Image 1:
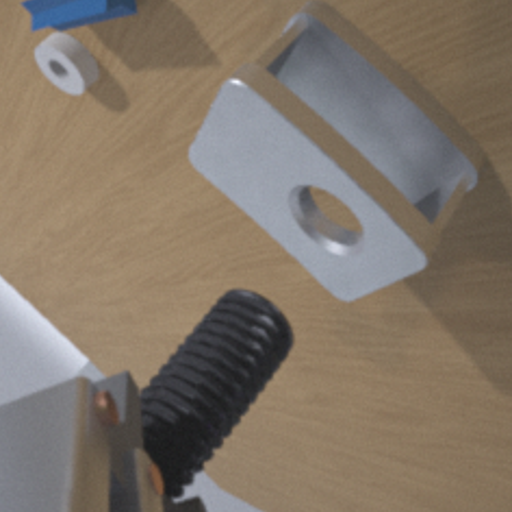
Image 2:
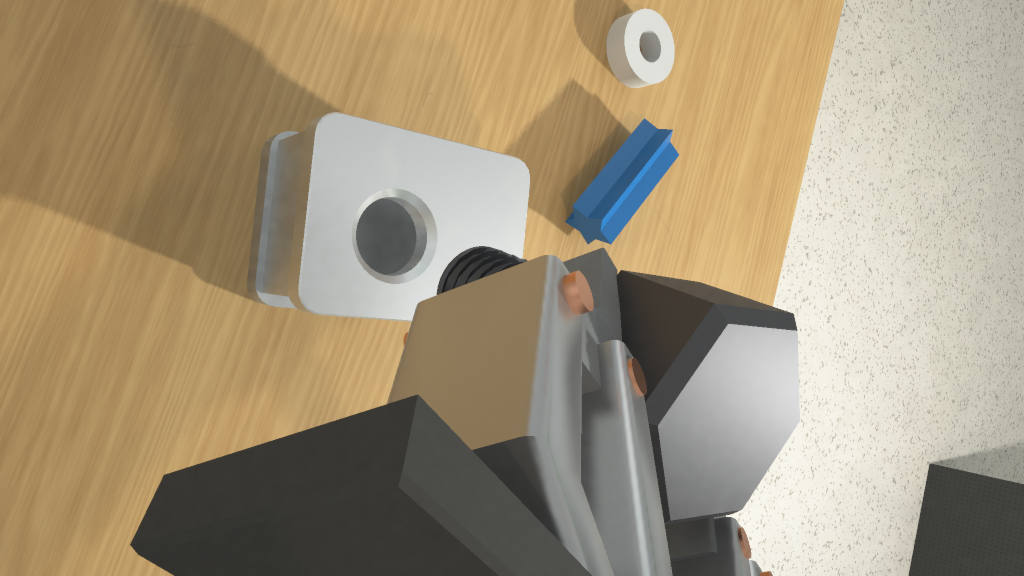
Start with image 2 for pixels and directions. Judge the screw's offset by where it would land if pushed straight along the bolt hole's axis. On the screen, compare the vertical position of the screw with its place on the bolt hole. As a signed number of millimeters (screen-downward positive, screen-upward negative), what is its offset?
+12.1 mm
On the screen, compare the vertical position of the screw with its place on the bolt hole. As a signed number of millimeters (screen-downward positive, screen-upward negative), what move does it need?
-12.1 mm
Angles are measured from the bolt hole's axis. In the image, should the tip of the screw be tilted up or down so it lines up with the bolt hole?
down
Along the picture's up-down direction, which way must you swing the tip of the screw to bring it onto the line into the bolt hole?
Downward
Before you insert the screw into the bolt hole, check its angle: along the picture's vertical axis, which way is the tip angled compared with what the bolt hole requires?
Up
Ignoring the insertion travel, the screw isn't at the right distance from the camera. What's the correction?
Move it farther from the camera.
